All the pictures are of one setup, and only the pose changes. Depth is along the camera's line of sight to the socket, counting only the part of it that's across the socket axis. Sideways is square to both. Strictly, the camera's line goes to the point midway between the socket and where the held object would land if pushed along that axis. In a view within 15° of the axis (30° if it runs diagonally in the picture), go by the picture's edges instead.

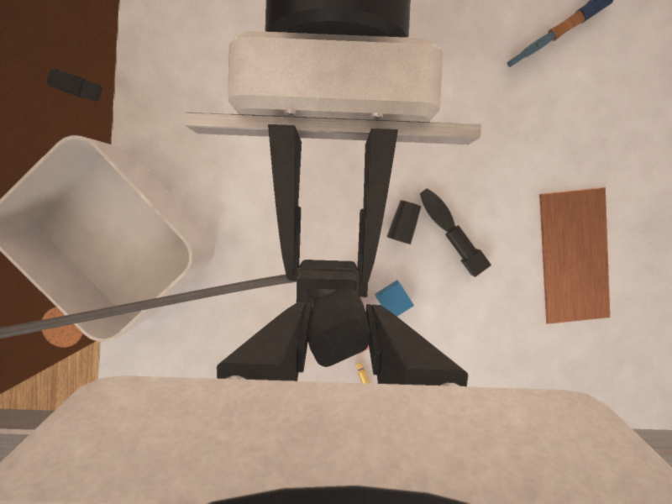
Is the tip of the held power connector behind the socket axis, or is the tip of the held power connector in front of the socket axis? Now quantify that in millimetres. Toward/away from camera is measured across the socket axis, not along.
In front, 0.9 mm

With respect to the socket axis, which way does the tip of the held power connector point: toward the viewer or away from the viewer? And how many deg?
0 deg
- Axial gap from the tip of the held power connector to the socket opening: 4.2 mm

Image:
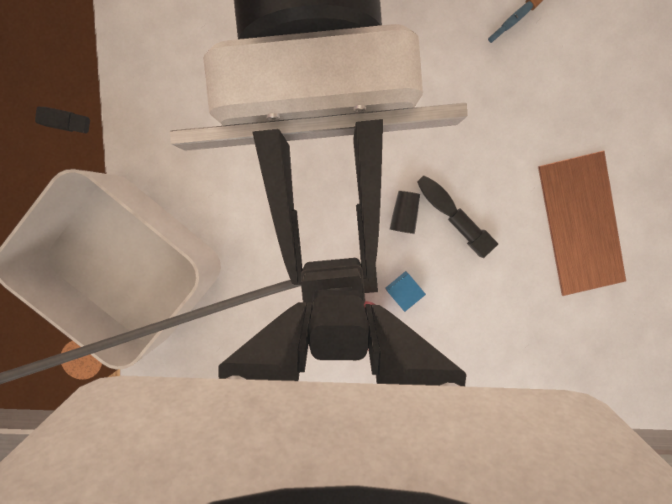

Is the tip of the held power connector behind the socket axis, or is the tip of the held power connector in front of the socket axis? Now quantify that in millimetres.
In front, 0.2 mm

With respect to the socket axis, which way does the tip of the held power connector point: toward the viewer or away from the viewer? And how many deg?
0 deg
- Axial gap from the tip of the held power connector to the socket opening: 2.7 mm

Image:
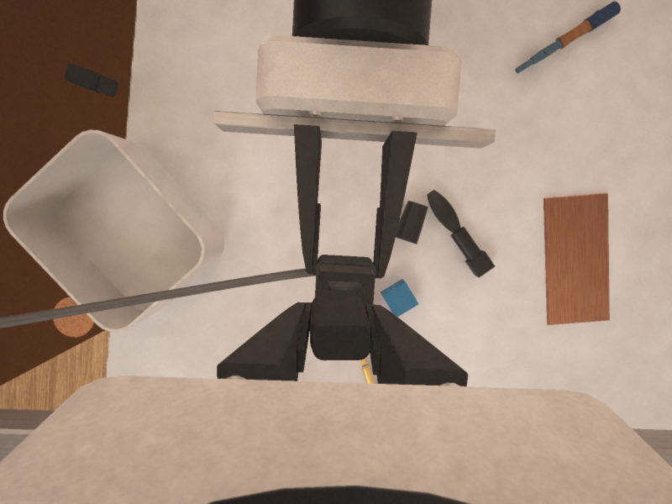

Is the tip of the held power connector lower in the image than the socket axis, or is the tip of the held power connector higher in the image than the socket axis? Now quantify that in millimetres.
0.0 mm

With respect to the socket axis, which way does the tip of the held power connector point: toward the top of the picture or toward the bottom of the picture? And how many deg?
0 deg

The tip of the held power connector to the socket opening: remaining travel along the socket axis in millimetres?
Hard to tell from nearly end-on: about 6 to 23 mm. A look from the side would settle it.

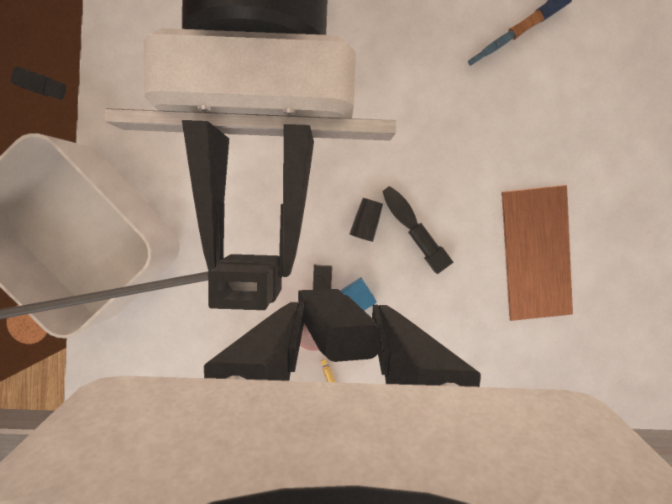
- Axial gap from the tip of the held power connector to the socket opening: 7.9 mm

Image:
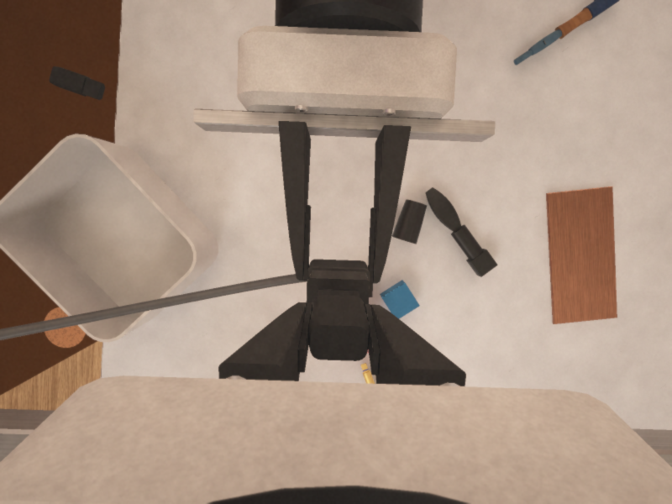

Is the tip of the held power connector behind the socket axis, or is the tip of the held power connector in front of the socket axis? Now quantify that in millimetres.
0.0 mm

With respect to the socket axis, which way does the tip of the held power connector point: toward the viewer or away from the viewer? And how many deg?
0 deg
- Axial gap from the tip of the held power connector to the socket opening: 1.0 mm

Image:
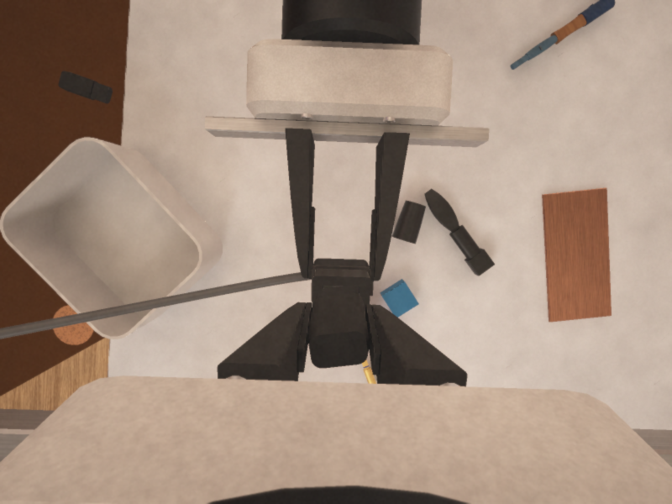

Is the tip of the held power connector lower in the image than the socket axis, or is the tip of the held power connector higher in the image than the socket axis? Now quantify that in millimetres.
Higher, 2.7 mm

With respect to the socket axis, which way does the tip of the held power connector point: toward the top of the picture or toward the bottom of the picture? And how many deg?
Up, 4 deg

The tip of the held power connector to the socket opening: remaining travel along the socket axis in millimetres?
Hard to tell from nearly end-on: about 4 to 21 mm. A look from the side would settle it.

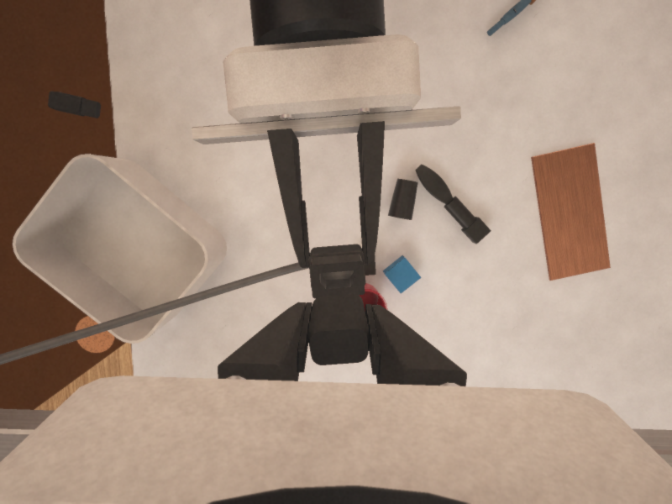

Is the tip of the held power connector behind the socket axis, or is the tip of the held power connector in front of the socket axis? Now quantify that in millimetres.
0.0 mm

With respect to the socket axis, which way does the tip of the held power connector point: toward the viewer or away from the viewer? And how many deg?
0 deg
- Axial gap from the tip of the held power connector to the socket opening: 24.5 mm

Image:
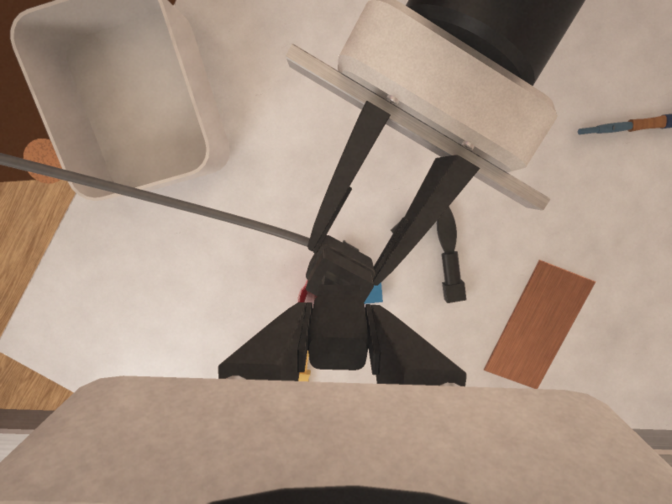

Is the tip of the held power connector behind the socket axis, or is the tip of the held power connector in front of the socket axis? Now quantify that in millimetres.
0.0 mm

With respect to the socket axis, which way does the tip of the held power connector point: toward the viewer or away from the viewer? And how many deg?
Toward, 1 deg
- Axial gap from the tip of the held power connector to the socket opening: 6.8 mm
